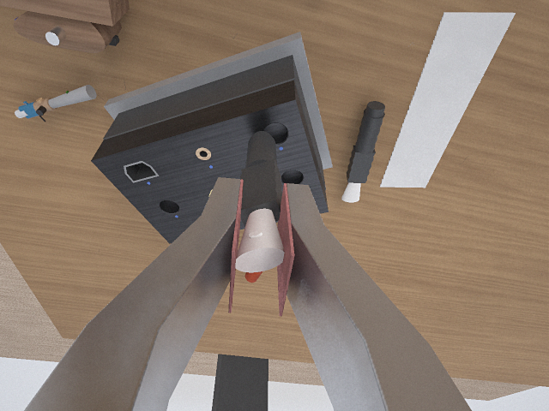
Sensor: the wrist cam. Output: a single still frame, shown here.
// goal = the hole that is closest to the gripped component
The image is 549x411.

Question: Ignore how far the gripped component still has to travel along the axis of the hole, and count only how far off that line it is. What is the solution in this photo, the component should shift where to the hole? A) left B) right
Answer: B

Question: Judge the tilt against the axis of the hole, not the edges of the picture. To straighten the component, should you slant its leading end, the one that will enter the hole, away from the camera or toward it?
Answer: toward

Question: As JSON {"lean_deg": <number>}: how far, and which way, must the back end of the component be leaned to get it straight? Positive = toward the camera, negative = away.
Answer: {"lean_deg": -14}

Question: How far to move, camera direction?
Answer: 2 mm toward the camera.
